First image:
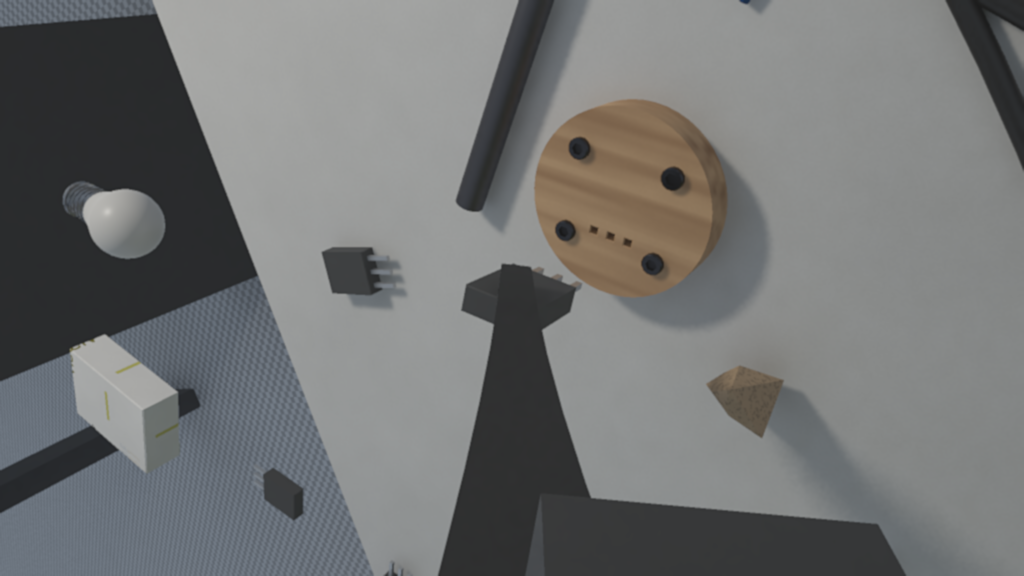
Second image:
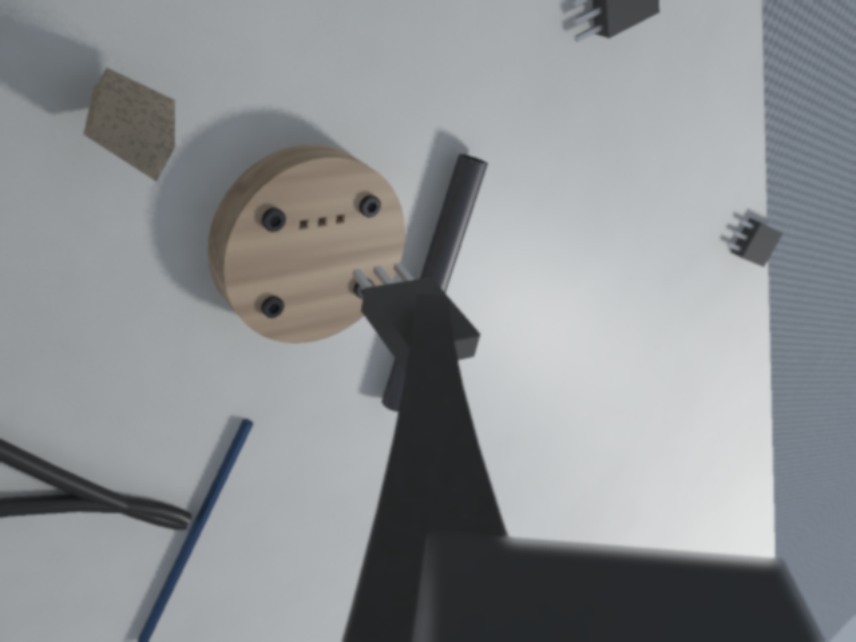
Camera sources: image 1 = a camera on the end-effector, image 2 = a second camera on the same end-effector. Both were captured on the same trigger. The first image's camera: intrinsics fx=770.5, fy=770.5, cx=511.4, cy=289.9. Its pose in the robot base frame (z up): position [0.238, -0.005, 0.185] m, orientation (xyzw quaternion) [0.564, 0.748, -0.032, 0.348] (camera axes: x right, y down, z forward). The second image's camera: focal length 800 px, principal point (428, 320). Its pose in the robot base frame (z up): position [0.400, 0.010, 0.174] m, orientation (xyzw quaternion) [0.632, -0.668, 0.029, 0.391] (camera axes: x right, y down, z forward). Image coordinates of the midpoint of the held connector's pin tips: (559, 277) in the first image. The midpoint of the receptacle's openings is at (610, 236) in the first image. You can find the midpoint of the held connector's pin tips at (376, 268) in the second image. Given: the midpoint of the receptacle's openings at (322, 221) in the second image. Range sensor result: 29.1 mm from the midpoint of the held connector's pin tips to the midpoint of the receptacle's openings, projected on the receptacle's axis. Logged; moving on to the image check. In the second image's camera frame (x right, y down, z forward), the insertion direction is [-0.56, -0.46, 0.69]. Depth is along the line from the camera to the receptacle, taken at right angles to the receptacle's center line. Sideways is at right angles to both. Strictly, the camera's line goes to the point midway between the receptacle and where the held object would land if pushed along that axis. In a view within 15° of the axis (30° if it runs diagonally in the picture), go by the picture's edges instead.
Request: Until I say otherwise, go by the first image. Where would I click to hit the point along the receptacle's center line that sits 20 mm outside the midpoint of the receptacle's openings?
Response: (572, 260)

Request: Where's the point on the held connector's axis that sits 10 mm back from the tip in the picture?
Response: (540, 287)

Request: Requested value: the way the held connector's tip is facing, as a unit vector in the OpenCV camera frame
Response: [0.48, -0.24, 0.85]

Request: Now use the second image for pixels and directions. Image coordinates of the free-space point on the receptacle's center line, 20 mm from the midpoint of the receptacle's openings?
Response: (362, 253)

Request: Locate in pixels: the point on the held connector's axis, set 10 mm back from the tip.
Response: (397, 294)

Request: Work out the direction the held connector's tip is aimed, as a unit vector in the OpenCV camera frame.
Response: [-0.48, -0.59, 0.65]

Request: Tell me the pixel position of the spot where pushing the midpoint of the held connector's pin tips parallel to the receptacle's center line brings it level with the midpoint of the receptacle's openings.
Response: (316, 220)

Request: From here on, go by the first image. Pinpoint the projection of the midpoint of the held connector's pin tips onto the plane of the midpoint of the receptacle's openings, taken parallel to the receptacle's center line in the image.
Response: (615, 241)

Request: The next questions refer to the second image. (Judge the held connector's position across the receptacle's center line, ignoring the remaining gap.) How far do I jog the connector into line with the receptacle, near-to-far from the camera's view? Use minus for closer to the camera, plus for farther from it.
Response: +1.7 mm

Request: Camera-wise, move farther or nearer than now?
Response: Farther

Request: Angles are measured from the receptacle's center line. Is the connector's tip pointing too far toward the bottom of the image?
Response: No

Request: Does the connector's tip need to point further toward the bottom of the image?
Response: Yes

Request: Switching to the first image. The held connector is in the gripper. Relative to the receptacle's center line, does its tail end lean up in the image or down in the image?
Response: up

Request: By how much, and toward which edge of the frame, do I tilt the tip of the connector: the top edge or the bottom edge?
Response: 2° toward the top edge
